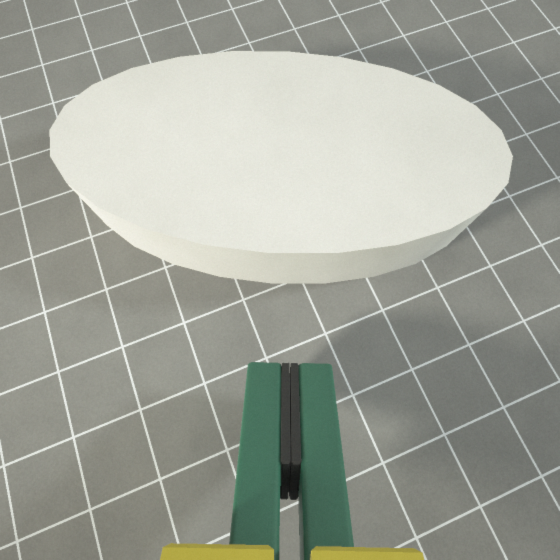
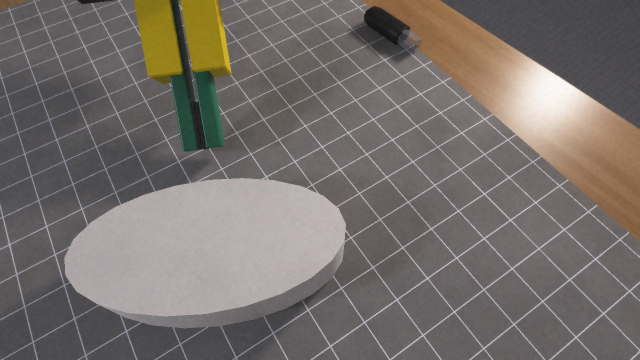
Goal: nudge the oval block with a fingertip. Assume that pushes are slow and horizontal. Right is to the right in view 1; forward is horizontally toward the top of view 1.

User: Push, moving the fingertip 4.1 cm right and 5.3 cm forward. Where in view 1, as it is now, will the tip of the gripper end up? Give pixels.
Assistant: (411, 218)

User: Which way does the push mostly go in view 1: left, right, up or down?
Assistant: up

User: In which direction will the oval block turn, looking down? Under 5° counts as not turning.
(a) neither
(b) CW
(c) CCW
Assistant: c
